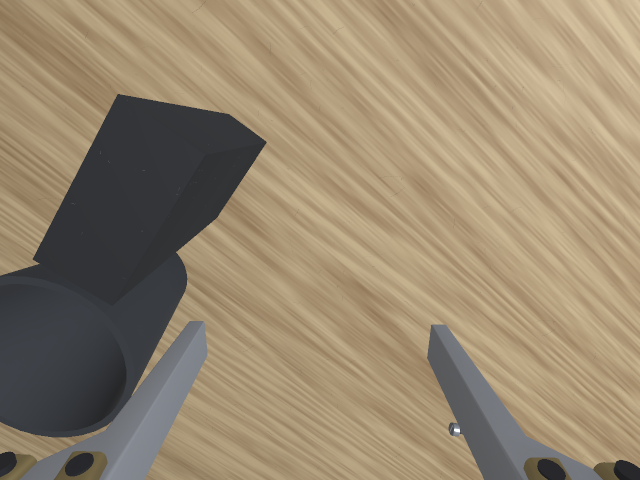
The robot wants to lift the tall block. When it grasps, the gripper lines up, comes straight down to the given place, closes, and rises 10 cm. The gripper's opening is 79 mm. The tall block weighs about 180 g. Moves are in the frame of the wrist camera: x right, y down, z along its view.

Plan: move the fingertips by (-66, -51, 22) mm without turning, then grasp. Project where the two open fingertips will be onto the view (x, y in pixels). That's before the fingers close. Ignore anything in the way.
(65, 202) and (254, 205)

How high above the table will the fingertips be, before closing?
82 mm

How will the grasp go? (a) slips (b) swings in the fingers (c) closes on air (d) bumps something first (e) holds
e

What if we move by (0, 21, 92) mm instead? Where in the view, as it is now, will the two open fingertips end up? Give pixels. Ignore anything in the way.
(254, 331) and (382, 333)

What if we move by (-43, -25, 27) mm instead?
(126, 263) and (309, 266)

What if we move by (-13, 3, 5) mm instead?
(176, 341) and (390, 344)
